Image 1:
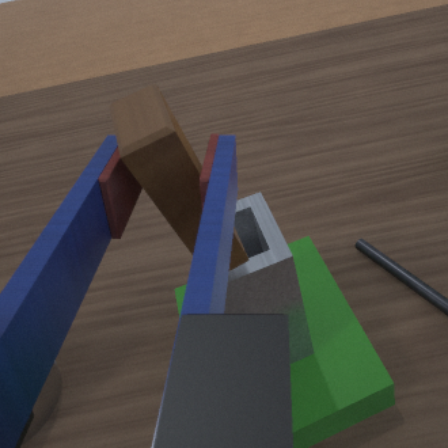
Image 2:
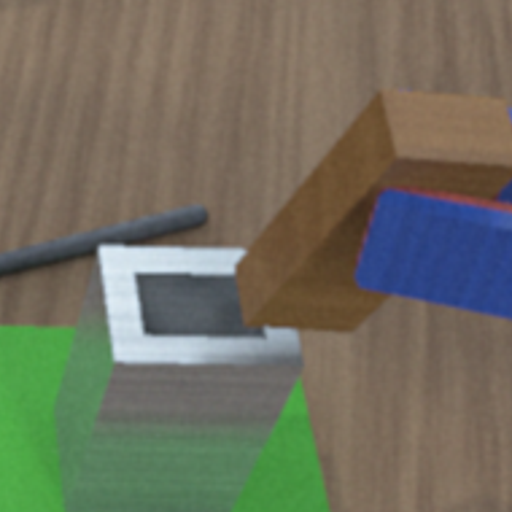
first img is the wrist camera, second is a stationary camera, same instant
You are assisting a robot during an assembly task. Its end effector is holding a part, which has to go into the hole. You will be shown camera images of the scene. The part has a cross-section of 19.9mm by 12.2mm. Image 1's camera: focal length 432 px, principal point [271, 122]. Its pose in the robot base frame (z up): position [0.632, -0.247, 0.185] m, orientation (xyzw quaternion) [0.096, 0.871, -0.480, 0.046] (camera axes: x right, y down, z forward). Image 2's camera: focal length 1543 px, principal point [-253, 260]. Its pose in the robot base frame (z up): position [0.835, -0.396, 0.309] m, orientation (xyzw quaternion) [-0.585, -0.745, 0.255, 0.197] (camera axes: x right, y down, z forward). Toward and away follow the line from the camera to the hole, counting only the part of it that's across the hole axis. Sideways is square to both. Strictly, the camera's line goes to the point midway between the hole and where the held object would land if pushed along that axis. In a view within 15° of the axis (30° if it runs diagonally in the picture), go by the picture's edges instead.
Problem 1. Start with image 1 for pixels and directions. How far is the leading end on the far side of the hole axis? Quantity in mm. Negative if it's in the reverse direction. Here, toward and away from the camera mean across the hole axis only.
-12.8
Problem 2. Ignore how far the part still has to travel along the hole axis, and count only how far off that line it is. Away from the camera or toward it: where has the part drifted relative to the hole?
Toward it
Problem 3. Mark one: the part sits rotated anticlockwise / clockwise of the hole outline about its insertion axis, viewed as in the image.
anticlockwise
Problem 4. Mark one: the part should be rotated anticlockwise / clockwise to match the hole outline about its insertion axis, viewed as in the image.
clockwise
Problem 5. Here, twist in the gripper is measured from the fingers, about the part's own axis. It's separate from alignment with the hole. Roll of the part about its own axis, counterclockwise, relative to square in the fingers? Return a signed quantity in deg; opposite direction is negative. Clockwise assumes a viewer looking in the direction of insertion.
24
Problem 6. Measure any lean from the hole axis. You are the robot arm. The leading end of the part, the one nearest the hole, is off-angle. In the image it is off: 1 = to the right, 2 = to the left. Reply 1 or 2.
1
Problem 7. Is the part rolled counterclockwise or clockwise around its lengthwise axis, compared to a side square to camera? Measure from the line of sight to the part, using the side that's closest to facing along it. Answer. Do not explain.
Clockwise
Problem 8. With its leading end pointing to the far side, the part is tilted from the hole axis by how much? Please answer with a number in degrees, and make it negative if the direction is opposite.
8
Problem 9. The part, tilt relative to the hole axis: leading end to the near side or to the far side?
Far side
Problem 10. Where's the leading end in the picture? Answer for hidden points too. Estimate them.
[221, 246]
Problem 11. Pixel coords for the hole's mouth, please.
[239, 234]
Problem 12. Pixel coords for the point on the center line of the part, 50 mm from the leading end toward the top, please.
[151, 135]
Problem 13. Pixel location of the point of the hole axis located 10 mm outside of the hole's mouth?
[233, 214]
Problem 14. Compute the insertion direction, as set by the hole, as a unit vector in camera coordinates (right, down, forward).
[0.17, 0.83, 0.53]
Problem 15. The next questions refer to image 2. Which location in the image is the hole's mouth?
[199, 304]
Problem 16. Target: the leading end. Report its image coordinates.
[289, 302]
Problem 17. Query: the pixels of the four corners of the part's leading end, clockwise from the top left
[238, 275], [330, 281], [341, 329], [247, 324]
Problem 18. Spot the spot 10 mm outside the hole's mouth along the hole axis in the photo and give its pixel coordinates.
[211, 272]
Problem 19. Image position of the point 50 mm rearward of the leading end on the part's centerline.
[432, 148]
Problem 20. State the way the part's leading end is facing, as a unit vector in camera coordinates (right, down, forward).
[-0.13, 0.49, 0.86]
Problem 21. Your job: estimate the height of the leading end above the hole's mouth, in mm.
10.9 mm
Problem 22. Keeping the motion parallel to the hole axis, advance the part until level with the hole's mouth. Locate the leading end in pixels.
[273, 337]
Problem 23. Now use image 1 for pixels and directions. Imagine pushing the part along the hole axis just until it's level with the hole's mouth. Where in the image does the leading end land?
[229, 269]
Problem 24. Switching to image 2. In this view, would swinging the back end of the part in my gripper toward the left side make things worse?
No
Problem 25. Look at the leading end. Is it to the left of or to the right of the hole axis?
Right
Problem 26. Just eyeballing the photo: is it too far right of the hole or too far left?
It's too far right.
